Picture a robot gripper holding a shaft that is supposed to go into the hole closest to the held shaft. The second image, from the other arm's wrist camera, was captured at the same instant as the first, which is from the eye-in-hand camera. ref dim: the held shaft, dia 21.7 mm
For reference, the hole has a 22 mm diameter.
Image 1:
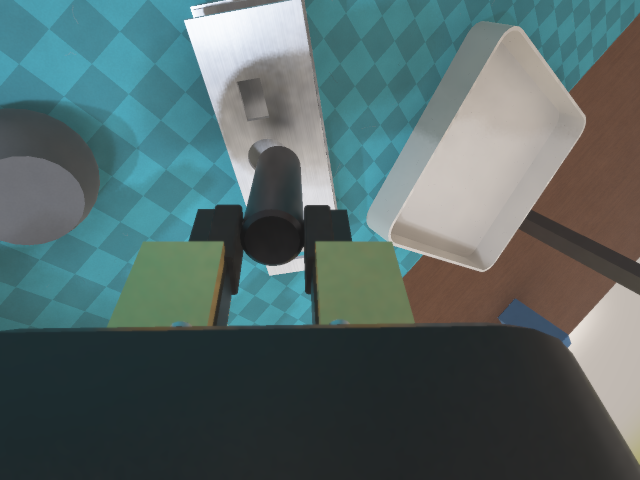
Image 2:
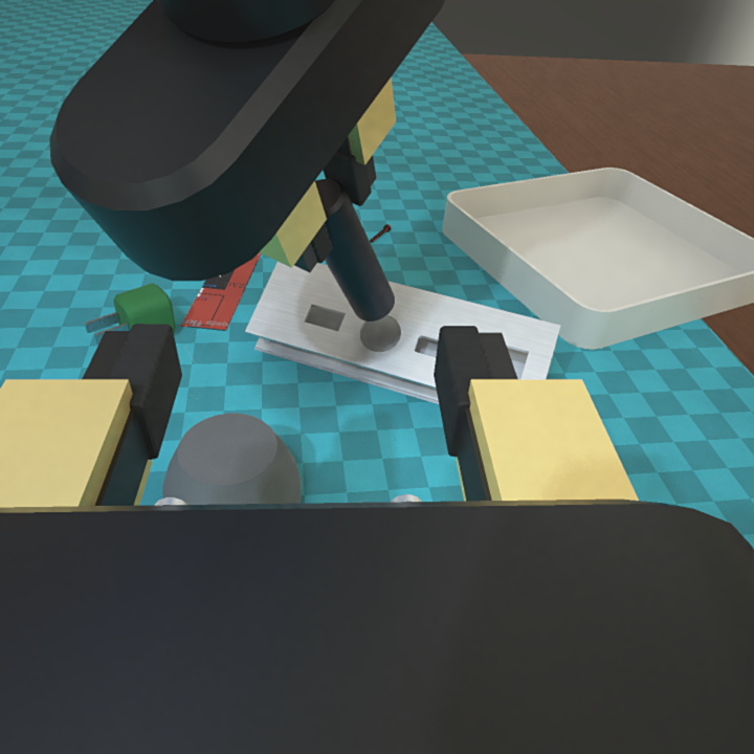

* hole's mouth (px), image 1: (268, 157)
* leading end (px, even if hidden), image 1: (278, 166)
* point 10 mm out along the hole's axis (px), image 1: (267, 167)
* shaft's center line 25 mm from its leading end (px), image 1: (277, 184)
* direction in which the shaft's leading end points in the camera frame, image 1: [-0.06, -0.47, 0.88]
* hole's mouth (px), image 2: (380, 333)
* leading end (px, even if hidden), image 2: (375, 304)
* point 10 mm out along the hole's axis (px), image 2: (378, 324)
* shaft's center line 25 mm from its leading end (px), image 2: (359, 275)
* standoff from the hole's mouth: 17.0 mm
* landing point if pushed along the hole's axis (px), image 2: (378, 320)
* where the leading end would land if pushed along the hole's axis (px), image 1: (279, 150)

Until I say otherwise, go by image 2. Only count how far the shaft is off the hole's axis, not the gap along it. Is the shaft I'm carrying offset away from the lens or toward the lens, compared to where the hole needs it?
It's offset away from the lens.

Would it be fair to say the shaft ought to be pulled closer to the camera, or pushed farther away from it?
pulled

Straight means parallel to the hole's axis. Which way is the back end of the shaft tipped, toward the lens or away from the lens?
Away from the lens

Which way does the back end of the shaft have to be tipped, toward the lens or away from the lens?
Toward the lens

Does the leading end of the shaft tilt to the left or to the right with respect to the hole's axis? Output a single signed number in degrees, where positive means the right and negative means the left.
9

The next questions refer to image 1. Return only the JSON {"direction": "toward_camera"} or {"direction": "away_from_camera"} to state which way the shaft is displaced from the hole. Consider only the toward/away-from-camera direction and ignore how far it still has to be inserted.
{"direction": "toward_camera"}

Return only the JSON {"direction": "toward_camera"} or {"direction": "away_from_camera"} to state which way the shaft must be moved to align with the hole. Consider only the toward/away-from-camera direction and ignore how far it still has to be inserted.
{"direction": "away_from_camera"}

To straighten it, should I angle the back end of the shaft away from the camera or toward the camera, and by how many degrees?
Away from the camera, 12 degrees
